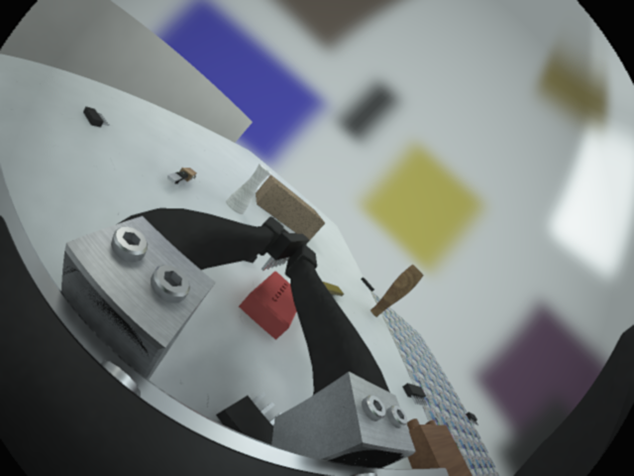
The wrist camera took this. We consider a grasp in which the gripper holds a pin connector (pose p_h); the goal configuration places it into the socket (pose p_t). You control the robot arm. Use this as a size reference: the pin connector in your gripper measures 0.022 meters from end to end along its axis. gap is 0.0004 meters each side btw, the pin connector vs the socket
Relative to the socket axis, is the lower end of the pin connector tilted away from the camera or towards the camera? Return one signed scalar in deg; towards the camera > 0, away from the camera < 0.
0
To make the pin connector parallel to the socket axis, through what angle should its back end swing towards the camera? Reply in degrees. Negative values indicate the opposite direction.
0
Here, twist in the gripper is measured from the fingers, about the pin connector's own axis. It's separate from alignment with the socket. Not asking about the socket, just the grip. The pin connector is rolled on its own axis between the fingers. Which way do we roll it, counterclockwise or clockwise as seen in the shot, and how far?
Counterclockwise, 22°
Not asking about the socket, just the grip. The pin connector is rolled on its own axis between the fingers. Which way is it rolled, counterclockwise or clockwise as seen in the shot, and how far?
Clockwise, 22°
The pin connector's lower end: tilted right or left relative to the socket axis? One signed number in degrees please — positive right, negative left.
+2
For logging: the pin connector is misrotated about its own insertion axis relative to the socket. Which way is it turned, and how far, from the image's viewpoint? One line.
clockwise 10 degrees
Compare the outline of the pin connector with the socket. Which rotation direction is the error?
Clockwise
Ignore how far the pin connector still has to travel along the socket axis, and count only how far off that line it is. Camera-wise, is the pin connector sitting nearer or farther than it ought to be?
nearer
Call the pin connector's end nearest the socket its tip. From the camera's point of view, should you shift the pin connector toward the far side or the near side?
The far side
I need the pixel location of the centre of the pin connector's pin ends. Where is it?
(273, 266)
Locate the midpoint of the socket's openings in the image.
(280, 291)
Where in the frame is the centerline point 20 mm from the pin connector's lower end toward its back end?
(296, 238)
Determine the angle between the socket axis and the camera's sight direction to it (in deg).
65°
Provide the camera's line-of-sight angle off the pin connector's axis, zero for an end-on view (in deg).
68°
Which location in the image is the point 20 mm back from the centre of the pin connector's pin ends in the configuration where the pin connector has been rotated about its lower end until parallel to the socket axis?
(297, 239)
